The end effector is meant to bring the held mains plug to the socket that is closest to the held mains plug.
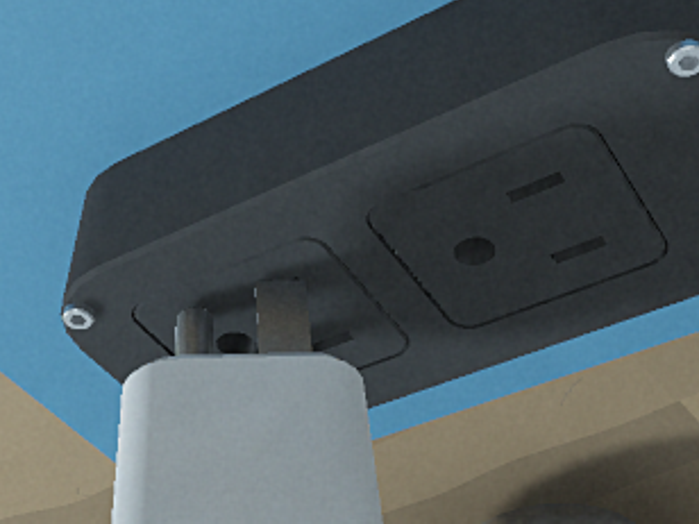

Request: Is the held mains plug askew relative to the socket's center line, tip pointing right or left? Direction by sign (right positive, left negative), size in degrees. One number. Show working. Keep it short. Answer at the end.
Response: Tip at (240, 314)
20 mm back along its center line: (244, 460)
If it were straight, that would be at (234, 460)
The difference has a component of 10.3 px right
At about 8.72 px/mm, that's 10.3 / 8.72 = 1.2 mm
Its rear end leans asin(1.2 / 20) = 3° that way, so its tip points left
Answer: -3
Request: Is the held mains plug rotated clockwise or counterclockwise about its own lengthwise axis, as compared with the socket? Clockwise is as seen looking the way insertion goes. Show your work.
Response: Across its tip, its midline runs from (177, 316) to (302, 313)
Matched to the socket, that would run from (188, 337) to (293, 291)
So it's rolled about 33° clockwise
Answer: Clockwise
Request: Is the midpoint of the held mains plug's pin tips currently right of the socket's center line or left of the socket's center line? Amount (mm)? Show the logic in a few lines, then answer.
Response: Tip at (240, 314), socket at (271, 330)
Gap along the axis ≈ 0.7 mm
Pushed straight in, it lands at (240, 310)
Its miss has a component of 32.1 px left
Scale that way ≈ 7.55 px/mm
Offset = 32.1 / 7.55 = 4.3 mm
Answer: Left, 4.3 mm
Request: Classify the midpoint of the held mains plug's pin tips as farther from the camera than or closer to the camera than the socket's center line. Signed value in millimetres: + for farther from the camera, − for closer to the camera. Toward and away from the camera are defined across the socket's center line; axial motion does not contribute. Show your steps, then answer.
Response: Tip at (240, 314), socket at (271, 330)
Gap along the axis ≈ 0.7 mm
Pushed straight in, it lands at (240, 310)
Its miss has a component of 18.7 px closer to the camera
Scale that way ≈ 4.82 px/mm
Offset = 18.7 / 4.82 = 3.9 mm
Answer: -3.9
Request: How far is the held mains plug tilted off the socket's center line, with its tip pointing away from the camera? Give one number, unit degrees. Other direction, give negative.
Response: 0
